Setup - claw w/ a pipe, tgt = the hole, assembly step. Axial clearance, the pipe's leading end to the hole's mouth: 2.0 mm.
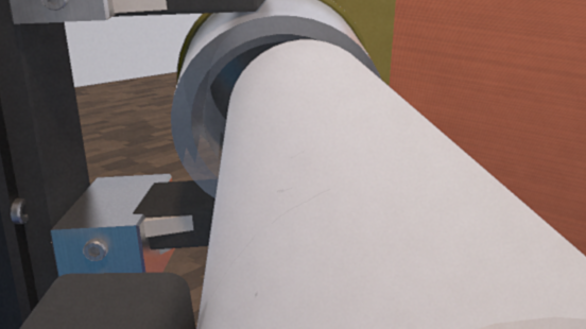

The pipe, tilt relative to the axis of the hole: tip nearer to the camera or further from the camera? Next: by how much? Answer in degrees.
further, 7.5°

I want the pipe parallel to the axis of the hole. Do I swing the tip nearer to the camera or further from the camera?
nearer

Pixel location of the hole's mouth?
(283, 118)

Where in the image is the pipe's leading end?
(306, 114)

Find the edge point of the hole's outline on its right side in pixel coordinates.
(358, 102)

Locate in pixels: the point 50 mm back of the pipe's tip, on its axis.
(338, 199)

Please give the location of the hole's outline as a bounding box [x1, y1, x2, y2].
[202, 44, 359, 189]

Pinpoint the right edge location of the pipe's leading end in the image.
(378, 97)

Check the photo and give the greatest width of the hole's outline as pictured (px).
158 px

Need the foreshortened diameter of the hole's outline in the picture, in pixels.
143 px

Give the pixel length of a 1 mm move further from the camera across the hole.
4.9

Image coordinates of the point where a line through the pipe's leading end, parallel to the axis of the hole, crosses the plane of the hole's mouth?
(305, 110)
